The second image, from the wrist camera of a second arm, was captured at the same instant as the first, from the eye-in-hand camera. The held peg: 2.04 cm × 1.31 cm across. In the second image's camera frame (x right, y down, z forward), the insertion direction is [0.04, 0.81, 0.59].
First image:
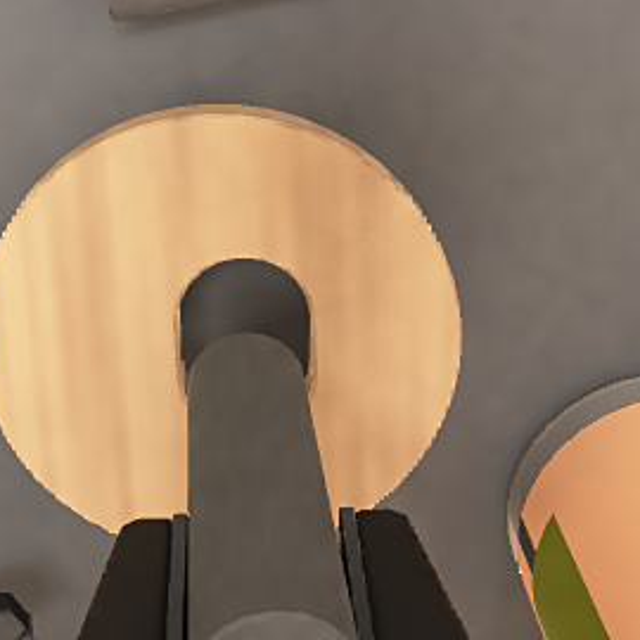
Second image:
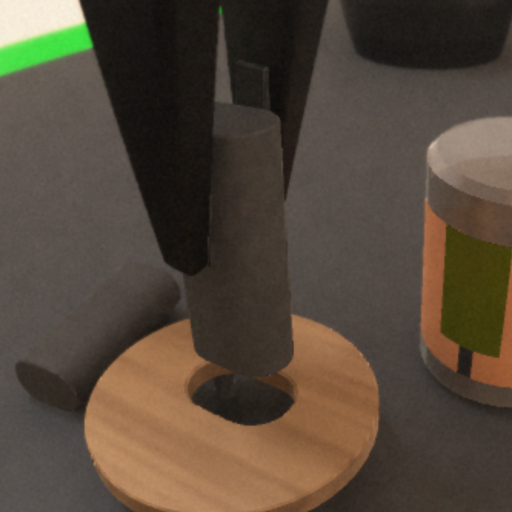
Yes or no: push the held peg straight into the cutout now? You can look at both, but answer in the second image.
No. Shift the held peg 1.7 mm left and 1.7 mm away from the camera. Then push it straight in.

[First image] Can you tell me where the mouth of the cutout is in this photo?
[245, 349]

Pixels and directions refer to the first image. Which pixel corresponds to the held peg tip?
[247, 414]

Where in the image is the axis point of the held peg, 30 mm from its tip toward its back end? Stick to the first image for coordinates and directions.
[265, 592]

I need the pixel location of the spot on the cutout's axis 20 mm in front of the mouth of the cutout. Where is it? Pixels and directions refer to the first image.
[248, 438]

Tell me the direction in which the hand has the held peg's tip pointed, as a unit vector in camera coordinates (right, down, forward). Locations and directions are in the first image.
[-0.02, -0.25, 0.97]

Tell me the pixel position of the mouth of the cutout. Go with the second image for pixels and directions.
[240, 388]

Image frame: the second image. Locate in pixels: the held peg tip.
[243, 349]

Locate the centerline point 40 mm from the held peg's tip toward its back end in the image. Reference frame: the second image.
[222, 149]

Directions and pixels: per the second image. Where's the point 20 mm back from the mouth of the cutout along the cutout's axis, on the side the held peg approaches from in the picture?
[227, 306]

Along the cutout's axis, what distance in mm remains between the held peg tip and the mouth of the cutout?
11.0 mm

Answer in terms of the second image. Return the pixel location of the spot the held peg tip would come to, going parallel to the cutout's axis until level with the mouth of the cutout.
[249, 392]

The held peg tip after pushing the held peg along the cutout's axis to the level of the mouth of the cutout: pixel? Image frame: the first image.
[246, 367]

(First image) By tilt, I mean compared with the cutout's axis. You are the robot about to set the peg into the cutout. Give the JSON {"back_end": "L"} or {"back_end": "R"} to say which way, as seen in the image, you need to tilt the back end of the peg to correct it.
{"back_end": "L"}

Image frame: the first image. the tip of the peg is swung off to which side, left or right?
left
